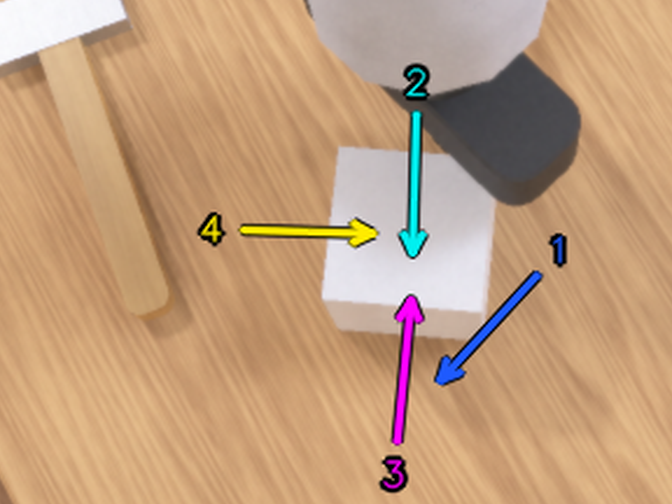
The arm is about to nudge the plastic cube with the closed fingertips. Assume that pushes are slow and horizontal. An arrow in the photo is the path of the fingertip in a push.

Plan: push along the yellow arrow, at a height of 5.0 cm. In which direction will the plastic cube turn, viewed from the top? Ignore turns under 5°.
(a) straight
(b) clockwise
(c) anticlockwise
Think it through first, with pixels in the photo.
The push goes from [243, 229] to [372, 233].
In the photo, it goes mostly right.
The center of mass is at [413, 247]. Projected to the push's height, it's at [410, 234].
The push's line passes through the center of mass.
Pushing right, through the center of mass, slides it with almost no turn.
Answer: a
